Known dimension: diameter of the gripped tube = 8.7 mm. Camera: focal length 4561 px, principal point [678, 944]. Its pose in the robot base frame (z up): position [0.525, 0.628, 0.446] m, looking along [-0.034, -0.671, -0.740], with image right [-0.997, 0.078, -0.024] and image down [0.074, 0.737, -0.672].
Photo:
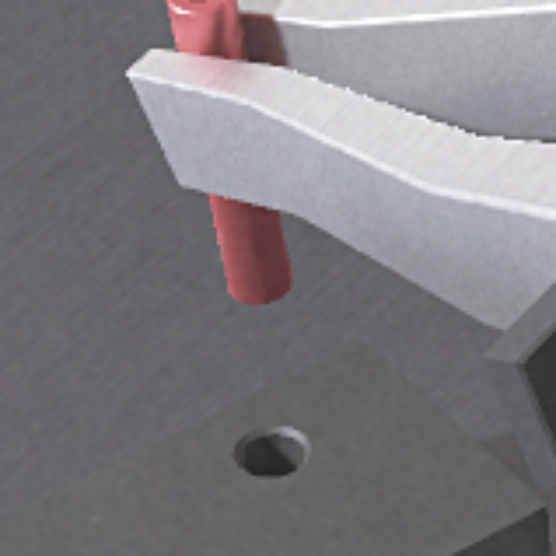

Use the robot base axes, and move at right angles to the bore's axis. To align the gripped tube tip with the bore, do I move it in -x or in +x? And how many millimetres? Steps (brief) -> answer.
Move right ≈ -1.2 mm, along [-1.00, -0.06, 0.00]
Move away from the camera ≈ 0.1 mm, along [0.06, -1.00, 0.00]
x: -1.2 × -1.0 + 0.1 × 0.06 = 1.2 mm
Final answer: +x, 1.2 mm

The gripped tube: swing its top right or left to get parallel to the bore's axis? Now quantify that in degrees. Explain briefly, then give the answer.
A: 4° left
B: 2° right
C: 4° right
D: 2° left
Leading end at [260, 282]
30 mm back along its center line: [225, 112]
If it were straight, that would be at [239, 101]
The difference has a component of 15.3 px left
At about 7.77 px/mm, that's 15.3 / 7.77 = 2.0 mm
Its top leans asin(2.0 / 30) = 4° that way, so its leading end points right
Final answer: C

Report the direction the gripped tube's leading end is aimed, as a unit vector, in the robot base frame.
[-0.06, -0.07, -1.00]

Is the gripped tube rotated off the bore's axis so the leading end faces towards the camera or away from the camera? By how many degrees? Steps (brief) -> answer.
If it were straight, the gripped tube would be seen about 51° from end-on
It's seen about 47° from end-on
Its top leans 51 - 47 = 4° towards the camera, so its leading end points away from the camera
Final answer: away, 4°

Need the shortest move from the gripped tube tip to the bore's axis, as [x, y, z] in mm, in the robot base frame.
[1.2, 0.0, 0.0]

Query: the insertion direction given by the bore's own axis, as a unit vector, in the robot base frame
[0.00, 0.00, -1.00]
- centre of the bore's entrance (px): [272, 451]
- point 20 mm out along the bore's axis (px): [258, 340]
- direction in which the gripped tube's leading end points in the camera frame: [0.08, 0.62, 0.78]
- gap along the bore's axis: 30.1 mm
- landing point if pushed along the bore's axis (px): [280, 451]
